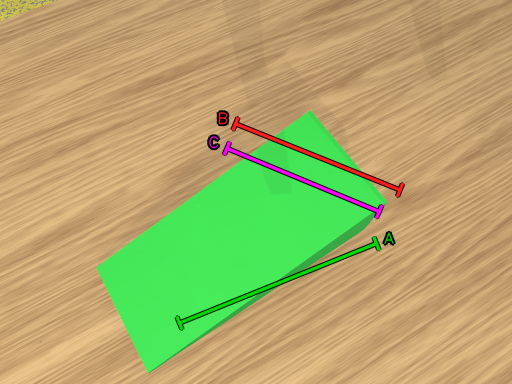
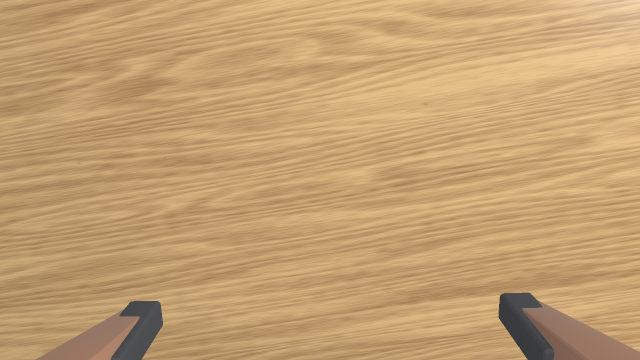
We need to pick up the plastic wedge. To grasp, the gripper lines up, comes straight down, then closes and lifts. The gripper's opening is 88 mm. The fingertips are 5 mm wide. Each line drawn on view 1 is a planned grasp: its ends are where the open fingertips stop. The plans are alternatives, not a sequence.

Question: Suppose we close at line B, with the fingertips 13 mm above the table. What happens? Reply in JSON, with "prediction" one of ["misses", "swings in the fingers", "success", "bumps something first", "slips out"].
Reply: {"prediction": "slips out"}

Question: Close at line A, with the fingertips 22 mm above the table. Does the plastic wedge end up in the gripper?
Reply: No
